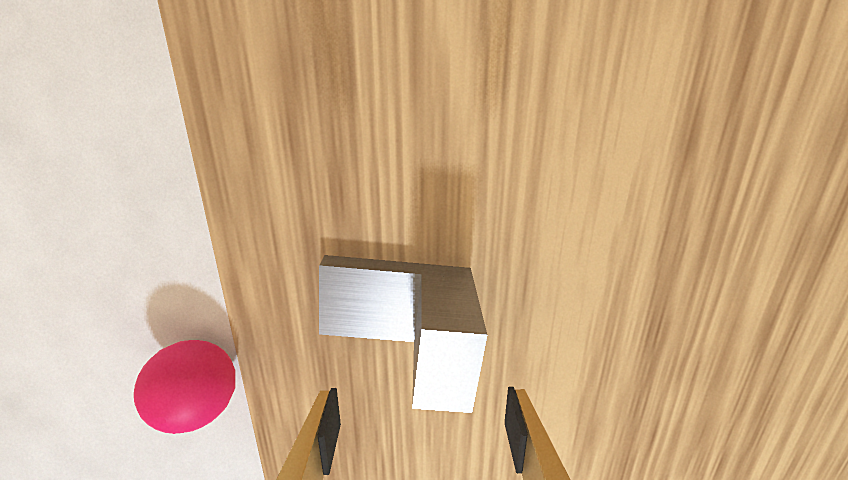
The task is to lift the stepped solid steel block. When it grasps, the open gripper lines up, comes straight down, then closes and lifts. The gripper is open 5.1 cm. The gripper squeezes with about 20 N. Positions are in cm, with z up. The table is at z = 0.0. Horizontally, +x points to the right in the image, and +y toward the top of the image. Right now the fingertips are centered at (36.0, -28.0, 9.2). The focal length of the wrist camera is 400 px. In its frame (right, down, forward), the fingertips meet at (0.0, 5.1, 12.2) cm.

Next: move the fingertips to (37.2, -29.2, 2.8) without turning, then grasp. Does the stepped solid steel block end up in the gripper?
Yes.
